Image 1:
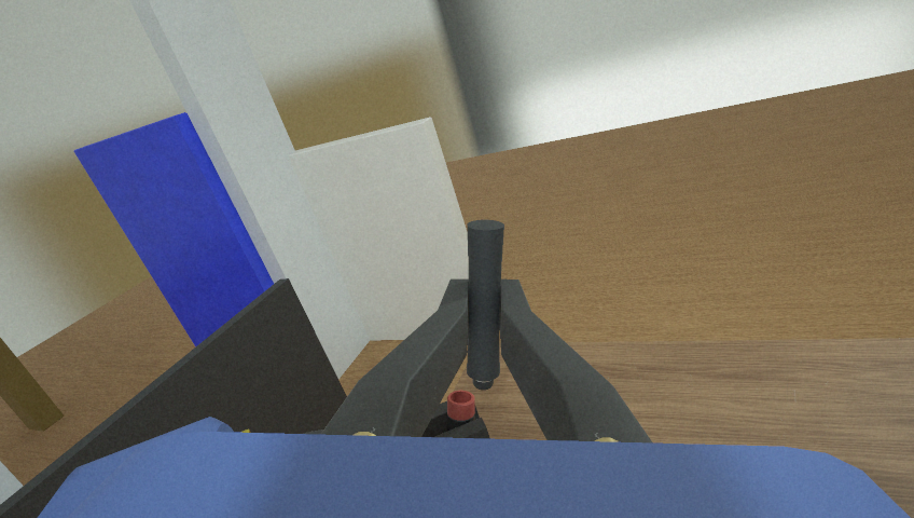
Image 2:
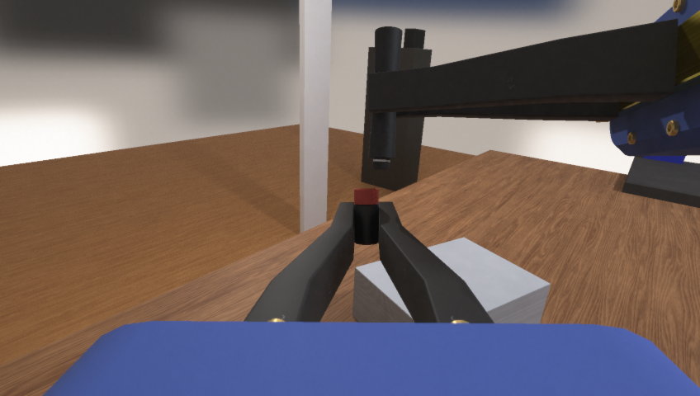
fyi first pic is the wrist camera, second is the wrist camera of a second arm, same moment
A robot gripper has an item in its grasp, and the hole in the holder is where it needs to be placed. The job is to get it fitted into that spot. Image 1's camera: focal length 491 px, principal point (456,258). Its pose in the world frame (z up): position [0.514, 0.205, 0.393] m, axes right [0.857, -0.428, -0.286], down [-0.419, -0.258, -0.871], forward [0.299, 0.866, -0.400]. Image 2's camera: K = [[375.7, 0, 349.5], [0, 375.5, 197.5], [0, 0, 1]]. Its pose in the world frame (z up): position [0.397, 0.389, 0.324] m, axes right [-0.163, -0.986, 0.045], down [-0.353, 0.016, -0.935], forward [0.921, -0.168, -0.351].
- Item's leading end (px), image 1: (483,384)
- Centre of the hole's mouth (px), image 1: (461,397)
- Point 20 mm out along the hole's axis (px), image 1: (461,350)
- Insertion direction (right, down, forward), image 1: [0.00, 0.96, 0.29]
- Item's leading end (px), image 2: (380,169)
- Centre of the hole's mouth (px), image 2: (366,188)
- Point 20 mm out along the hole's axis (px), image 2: (365,142)
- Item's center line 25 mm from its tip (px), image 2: (384,114)
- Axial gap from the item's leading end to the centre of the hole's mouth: 8 mm
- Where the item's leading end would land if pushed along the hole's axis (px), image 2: (381,188)
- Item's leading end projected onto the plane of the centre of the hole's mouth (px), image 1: (482,404)
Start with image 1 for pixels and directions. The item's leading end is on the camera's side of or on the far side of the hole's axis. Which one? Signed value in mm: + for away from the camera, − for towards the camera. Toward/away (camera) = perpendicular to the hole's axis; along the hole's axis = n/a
-5
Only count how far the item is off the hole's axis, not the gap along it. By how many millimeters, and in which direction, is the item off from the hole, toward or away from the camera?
5 mm toward the camera
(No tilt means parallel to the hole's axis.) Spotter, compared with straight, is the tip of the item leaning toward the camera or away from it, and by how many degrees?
Away from the camera, 3.6°
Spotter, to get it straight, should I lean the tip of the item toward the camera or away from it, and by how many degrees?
Toward the camera, 3.6°
